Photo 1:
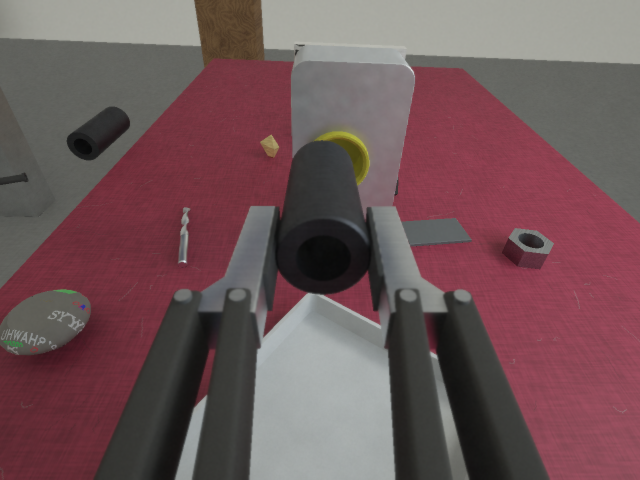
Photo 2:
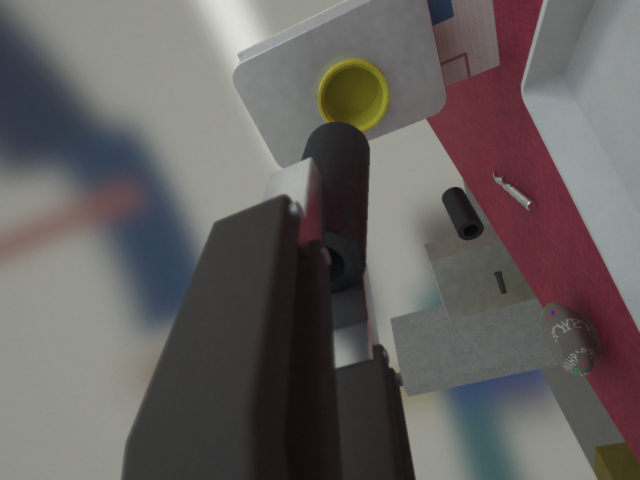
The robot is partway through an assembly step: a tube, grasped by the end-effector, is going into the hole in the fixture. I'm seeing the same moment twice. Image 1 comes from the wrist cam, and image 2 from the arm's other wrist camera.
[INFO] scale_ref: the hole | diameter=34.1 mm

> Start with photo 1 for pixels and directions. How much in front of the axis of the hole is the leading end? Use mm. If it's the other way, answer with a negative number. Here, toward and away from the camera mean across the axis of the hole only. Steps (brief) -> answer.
Photo 1: leading end at (321, 171), hole at (337, 165)
Photo 2: leading end at (337, 152), hole at (353, 99)
Let g be the gap along the axis, d the offset away from photo 1's camera, and s the offset to the right in photo 1
s ≈ -9.1 mm
In photo 1 it looks 2.5 mm out along the axis: 0.46 g + 0.89 d + 0.04 s = 2.5
In photo 2 it looks -13.9 mm across the axis (right is positive): 0.98 d - 0.22 s = -13.9
Solving: g = 37.6 mm, d = -16.2 mm
Answer: 16.2
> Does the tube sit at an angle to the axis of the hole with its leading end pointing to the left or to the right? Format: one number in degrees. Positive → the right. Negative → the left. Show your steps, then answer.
Leading end at (321, 171)
50 mm back along its center line: (322, 214)
If it were straight, that would be at (322, 226)
The difference has a component of 1.3 px to the right
At about 2.32 px/mm, that's 1.3 / 2.32 = 0.6 mm
Its tail end leans asin(0.6 / 50) = 1° that way, so its leading end points to the left
Answer: -1
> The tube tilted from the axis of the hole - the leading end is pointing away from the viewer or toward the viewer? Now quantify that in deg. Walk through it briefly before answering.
Leading end at (321, 171)
50 mm back along its center line: (322, 214)
If it were straight, that would be at (322, 226)
The difference has a component of 11.7 px toward the viewer
At about 1.89 px/mm, that's 11.7 / 1.89 = 6.2 mm
Its tail end leans asin(6.2 / 50) = 7° that way, so its leading end points away from the viewer
Answer: Away, 7°
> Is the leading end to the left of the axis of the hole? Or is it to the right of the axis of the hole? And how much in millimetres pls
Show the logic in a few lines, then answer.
Leading end at (321, 171), hole at (337, 165)
Gap along the axis ≈ 37.4 mm
Pushed straight in, it lands at (321, 142)
Its miss has a component of 14.4 px to the left
Scale that way ≈ 1.58 px/mm
Offset = 14.4 / 1.58 = 9.1 mm
Answer: Left, 9.1 mm
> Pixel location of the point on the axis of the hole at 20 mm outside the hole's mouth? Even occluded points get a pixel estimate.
(338, 180)
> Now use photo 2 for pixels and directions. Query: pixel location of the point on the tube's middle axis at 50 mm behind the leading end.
(327, 208)
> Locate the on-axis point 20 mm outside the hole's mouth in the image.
(356, 111)
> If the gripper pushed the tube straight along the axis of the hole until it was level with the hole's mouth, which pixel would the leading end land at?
(335, 126)
